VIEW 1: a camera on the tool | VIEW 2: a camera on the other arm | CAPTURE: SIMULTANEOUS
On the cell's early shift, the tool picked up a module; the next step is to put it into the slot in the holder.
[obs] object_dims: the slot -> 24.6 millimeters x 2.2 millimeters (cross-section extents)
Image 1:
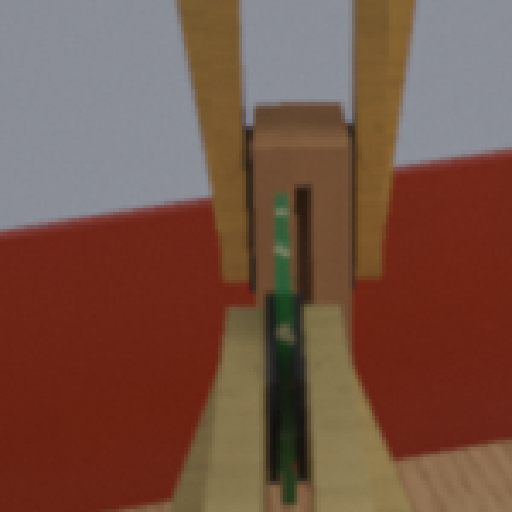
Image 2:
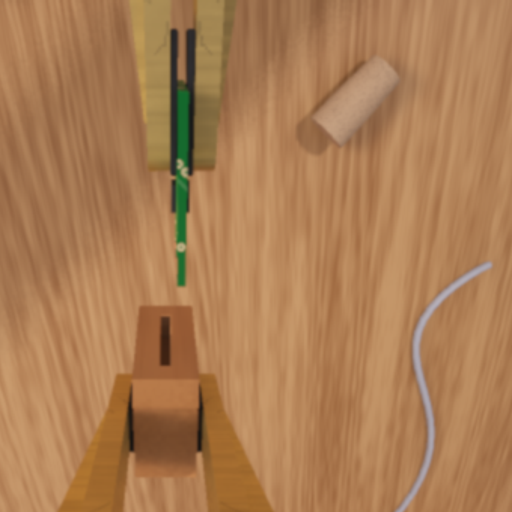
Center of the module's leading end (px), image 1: (283, 285)
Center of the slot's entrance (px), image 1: (303, 271)
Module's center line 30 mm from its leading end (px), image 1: (286, 391)
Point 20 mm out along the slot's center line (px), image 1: (307, 328)
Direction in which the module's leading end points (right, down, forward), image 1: [-0.04, -0.36, 0.93]
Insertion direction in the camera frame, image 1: [-0.04, -0.36, 0.93]
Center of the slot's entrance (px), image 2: (165, 338)
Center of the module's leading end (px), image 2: (179, 264)
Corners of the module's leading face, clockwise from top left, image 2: (175, 245), (182, 245), (185, 287), (176, 287)
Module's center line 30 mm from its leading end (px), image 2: (181, 101)
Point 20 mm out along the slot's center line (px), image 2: (165, 252)
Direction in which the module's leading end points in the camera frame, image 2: [0.00, 0.87, 0.49]
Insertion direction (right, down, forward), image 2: [0.00, 0.87, 0.49]
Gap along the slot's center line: 19 mm
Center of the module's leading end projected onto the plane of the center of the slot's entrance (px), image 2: (178, 350)
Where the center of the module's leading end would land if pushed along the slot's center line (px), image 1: (282, 234)

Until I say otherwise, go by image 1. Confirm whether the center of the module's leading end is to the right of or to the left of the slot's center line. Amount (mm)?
Left, 3 mm

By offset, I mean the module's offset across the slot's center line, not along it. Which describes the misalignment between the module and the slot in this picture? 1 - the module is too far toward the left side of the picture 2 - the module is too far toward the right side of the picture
1

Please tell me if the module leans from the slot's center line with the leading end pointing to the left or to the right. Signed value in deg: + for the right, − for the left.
0

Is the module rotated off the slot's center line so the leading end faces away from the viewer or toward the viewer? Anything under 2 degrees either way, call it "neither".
neither

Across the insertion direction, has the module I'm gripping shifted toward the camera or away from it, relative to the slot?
It has shifted toward the camera.
